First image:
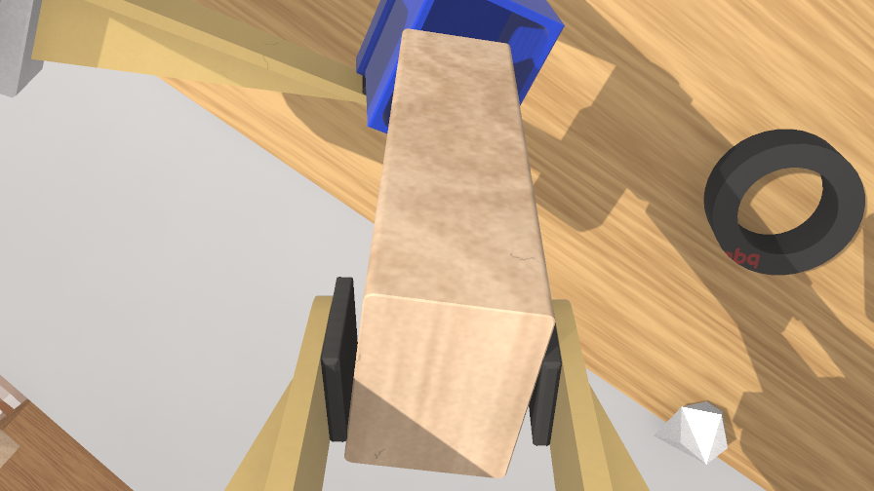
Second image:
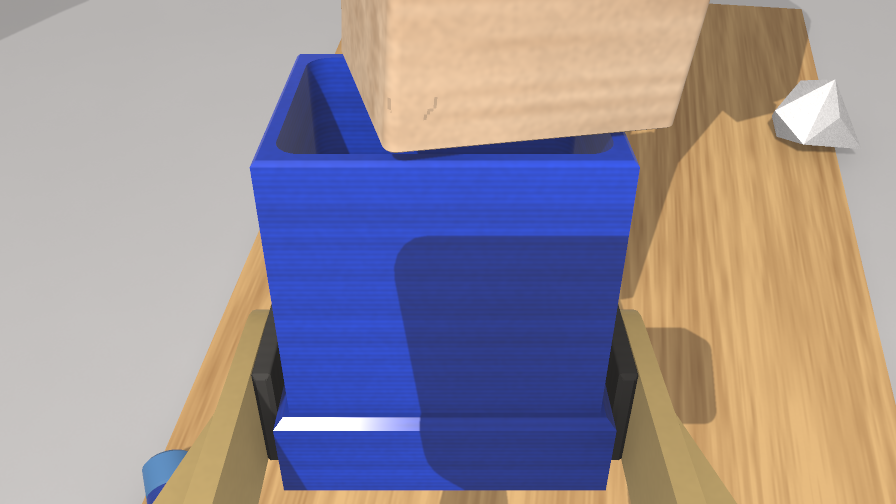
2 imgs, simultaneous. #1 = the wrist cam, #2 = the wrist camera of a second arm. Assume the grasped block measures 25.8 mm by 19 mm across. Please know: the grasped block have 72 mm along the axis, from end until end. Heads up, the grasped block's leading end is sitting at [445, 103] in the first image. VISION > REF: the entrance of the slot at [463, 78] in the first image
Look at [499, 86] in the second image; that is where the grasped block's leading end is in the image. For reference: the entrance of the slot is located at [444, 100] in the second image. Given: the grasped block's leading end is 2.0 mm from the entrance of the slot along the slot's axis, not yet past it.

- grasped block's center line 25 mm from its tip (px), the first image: [444, 173]
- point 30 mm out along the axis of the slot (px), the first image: [488, 153]
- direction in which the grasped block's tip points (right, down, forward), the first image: [0.02, -0.59, 0.81]
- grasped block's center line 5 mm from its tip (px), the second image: [506, 34]
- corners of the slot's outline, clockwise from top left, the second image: [309, 57], [580, 57], [618, 154], [271, 154]
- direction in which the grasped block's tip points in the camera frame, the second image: [-0.08, 0.77, 0.63]
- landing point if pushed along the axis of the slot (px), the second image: [498, 106]
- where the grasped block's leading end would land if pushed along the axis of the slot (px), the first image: [444, 98]
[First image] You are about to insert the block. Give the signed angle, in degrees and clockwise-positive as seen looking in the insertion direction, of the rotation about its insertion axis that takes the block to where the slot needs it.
+17°
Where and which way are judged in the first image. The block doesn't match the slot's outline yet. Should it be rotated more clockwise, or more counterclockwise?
It should be rotated more clockwise.
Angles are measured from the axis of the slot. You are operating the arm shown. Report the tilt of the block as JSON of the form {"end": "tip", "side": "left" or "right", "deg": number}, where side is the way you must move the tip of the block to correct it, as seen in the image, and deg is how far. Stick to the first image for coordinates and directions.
{"end": "tip", "side": "left", "deg": 7}
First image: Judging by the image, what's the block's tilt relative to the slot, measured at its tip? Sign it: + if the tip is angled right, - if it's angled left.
7°
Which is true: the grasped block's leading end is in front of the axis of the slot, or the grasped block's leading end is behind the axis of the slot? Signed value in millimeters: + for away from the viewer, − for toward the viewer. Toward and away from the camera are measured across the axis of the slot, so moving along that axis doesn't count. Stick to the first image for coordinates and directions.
2.8
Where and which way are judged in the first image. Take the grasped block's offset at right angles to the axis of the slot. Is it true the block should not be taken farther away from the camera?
Yes
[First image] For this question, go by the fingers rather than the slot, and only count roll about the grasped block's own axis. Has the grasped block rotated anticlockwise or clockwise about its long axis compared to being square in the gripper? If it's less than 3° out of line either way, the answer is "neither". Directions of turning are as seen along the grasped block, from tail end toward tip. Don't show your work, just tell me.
clockwise
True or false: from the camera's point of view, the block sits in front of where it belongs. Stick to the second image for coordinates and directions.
True
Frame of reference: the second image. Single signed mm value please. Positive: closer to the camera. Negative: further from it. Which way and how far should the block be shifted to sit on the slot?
-1.3
